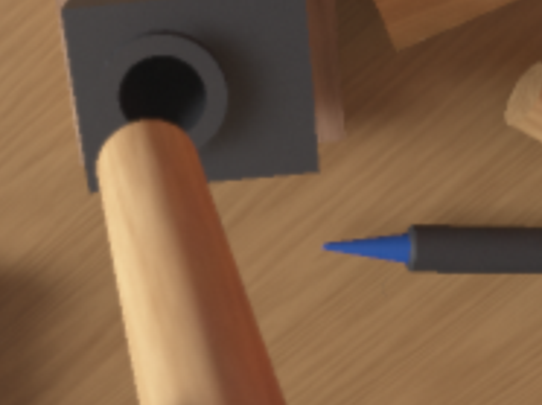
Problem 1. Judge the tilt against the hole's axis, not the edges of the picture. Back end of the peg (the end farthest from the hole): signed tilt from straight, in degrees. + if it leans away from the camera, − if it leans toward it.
3°
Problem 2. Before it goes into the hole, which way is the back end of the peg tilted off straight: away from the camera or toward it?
The back end is tilted 3° away from the camera.
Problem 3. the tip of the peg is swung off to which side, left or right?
left
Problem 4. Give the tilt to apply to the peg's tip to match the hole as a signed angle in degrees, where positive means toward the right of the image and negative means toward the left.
+12°
